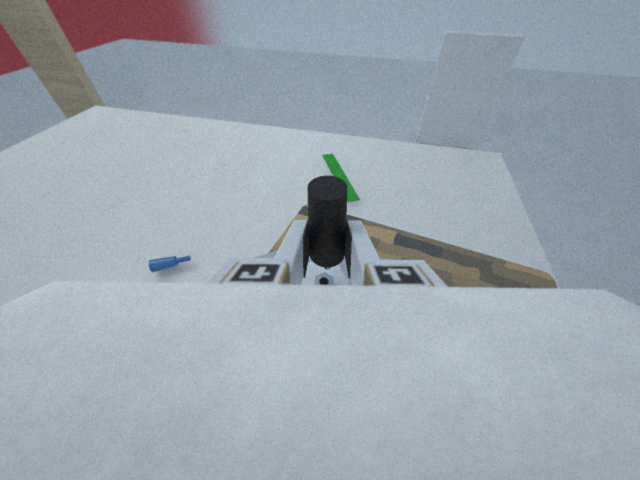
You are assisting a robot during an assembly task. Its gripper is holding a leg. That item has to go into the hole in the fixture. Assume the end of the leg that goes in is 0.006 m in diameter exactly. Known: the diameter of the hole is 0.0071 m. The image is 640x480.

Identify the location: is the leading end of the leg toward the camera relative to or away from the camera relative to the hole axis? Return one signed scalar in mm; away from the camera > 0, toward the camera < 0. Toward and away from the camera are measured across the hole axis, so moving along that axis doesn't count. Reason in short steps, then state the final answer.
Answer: Tip at (327, 266), hole at (323, 280)
Gap along the axis ≈ 14.6 mm
Pushed straight in, it lands at (326, 278)
Its miss has a component of 2.9 px away from the camera
Scale that way ≈ 1.13 px/mm
Offset = 2.9 / 1.13 = 2.6 mm
So: +2.6
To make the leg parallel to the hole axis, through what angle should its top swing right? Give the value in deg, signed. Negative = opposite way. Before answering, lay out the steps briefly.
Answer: Tip at (327, 266)
50 mm back along its center line: (327, 215)
If it were straight, that would be at (328, 214)
The difference has a component of 1.4 px left
At about 1.74 px/mm, that's 1.4 / 1.74 = 0.8 mm
Its top leans asin(0.8 / 50) = 1° that way, so its tip points right
So: +1
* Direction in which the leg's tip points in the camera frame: [0.00, 0.68, 0.74]
